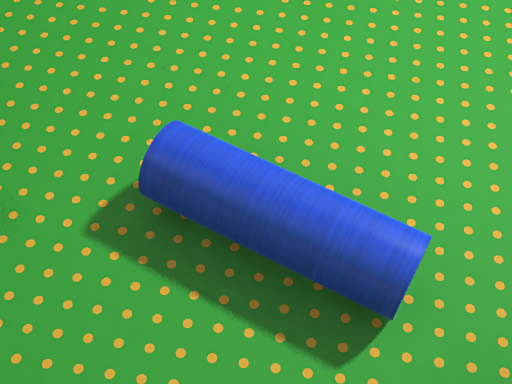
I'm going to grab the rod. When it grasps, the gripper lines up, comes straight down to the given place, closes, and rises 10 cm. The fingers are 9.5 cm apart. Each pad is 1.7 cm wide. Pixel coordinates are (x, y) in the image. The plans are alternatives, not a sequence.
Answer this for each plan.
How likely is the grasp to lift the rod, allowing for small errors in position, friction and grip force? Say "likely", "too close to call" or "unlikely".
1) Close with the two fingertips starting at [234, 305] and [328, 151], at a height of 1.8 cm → likely
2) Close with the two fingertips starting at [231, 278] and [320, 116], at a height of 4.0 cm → unlikely
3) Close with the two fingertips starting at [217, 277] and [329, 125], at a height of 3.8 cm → unlikely
